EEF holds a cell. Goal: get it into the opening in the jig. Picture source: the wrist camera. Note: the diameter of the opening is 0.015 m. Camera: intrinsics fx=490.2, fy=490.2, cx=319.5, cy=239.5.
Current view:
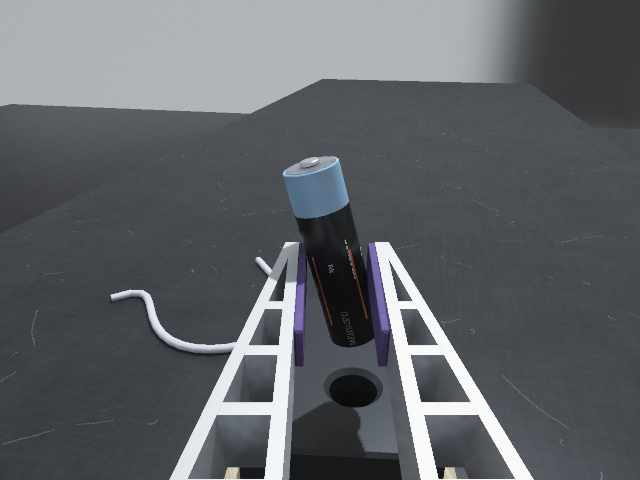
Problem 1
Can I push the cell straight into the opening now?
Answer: Not yet. Swing the cell's back end 14.4° right, pivoting on its tip. Move the cell 4.1 mm farther from the camera. Then slide it straight in.
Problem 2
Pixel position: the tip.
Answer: [355, 332]
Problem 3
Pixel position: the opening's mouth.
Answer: [353, 386]
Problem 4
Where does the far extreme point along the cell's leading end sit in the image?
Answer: [355, 318]
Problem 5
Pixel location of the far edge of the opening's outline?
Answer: [353, 370]
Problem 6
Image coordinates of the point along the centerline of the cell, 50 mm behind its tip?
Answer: [310, 165]
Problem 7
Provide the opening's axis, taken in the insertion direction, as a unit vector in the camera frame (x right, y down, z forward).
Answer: [0.00, 0.91, 0.41]
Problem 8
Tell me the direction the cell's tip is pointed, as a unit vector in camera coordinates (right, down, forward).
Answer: [0.25, 0.89, 0.38]
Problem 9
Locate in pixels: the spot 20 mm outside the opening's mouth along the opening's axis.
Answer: [355, 332]
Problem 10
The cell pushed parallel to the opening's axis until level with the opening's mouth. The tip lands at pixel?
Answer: [353, 395]
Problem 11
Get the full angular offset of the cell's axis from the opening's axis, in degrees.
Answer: 14.4°
